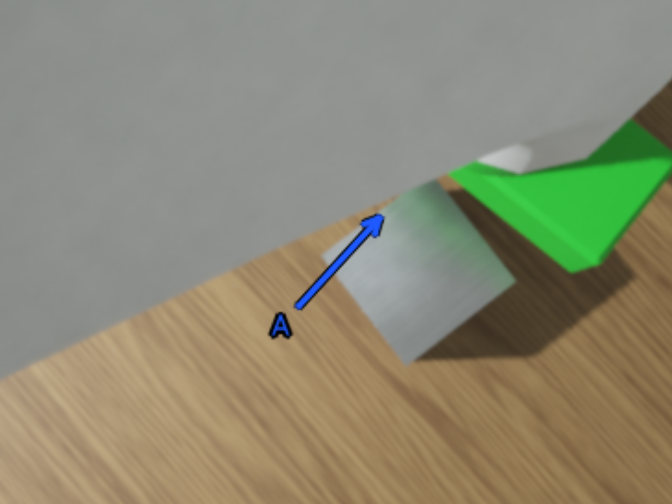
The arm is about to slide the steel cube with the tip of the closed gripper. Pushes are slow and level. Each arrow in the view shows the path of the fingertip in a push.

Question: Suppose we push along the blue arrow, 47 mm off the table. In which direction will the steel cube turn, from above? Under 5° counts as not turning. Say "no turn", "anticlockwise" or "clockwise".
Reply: clockwise
